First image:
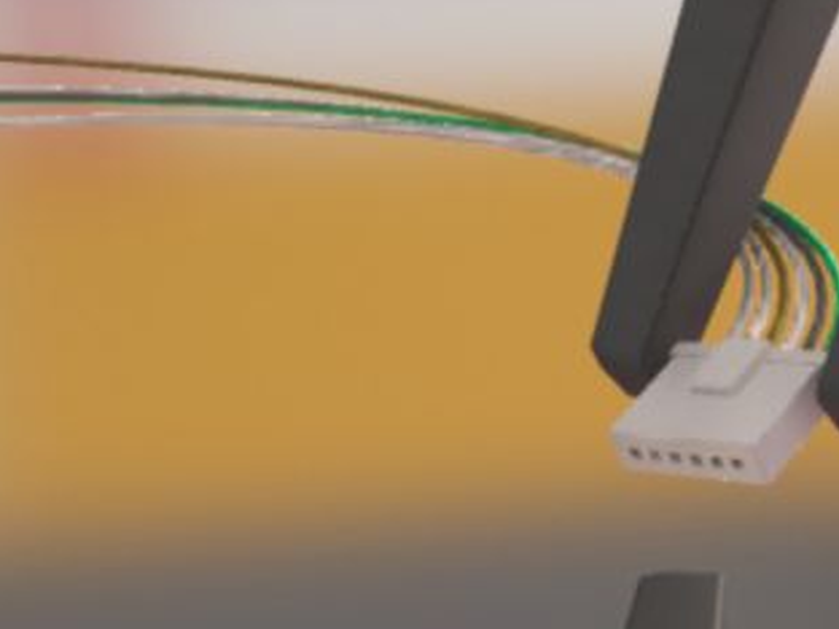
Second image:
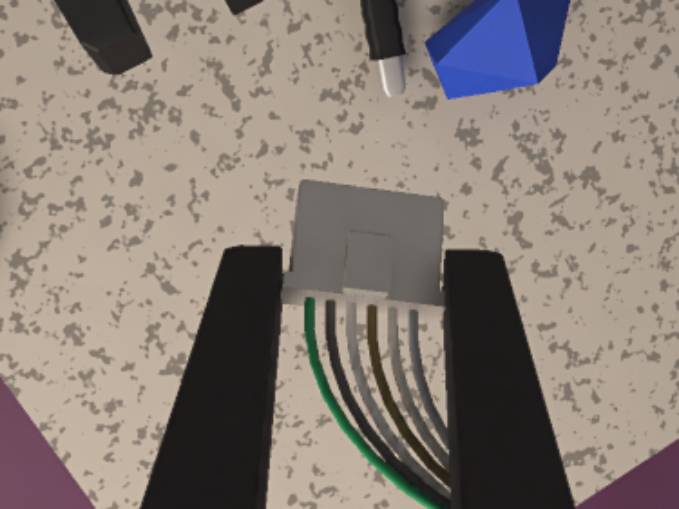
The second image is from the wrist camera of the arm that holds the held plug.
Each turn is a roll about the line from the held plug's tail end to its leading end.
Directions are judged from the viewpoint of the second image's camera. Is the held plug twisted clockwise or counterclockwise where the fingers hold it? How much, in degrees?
clockwise, 8°
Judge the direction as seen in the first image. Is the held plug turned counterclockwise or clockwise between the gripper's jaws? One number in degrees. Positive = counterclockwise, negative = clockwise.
8
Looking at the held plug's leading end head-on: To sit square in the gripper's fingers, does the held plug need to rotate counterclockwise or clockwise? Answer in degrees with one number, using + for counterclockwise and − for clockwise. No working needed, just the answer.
-8
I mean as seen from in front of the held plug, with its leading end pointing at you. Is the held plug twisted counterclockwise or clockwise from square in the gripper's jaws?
counterclockwise
